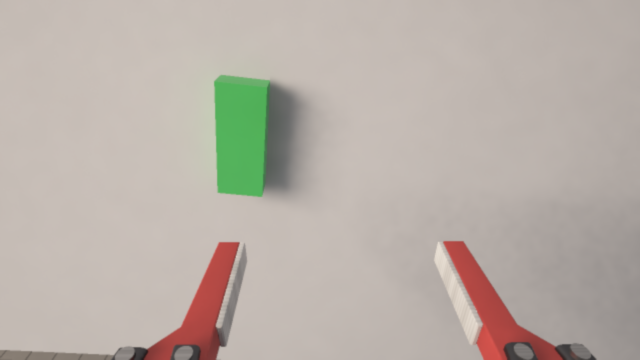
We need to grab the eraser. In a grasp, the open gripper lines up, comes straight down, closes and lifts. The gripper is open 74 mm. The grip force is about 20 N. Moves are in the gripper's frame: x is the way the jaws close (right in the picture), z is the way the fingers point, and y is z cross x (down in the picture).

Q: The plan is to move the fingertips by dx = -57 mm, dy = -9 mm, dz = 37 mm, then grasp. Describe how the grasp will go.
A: The fingers miss it, and close on air.

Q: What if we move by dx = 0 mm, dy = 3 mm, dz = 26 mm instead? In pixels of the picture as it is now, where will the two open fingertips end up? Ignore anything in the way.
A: (257, 217) and (418, 217)
